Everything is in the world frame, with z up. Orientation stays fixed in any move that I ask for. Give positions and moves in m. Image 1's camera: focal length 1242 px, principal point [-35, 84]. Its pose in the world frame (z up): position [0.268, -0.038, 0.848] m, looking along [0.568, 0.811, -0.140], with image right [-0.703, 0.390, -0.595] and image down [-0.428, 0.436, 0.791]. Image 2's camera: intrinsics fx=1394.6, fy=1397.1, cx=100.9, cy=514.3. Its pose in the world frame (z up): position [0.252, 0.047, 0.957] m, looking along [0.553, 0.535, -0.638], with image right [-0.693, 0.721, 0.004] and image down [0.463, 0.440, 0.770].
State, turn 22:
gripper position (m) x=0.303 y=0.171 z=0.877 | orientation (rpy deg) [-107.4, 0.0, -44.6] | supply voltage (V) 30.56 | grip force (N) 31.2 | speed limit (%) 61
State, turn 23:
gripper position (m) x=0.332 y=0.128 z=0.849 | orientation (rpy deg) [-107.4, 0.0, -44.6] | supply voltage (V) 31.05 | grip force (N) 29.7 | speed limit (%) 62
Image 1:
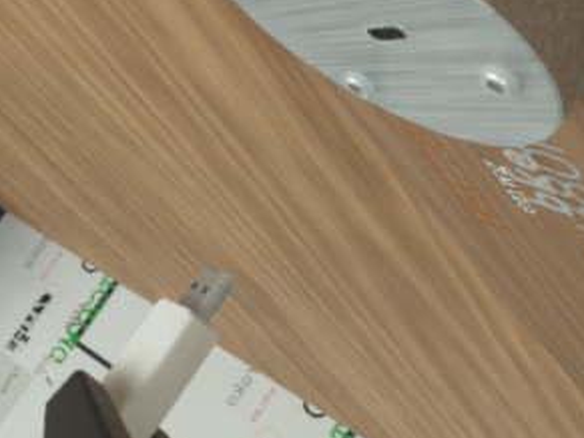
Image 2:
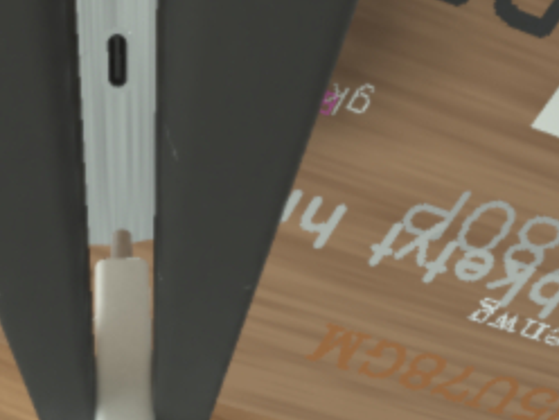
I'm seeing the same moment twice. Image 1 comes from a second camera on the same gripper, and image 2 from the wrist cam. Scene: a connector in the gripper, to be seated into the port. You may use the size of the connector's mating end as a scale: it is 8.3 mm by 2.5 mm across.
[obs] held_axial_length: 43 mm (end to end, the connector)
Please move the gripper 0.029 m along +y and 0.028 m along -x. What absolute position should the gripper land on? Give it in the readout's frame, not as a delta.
x=0.304 y=0.157 z=0.849
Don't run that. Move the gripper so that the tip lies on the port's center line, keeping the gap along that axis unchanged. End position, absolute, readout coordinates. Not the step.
x=0.332 y=0.128 z=0.849
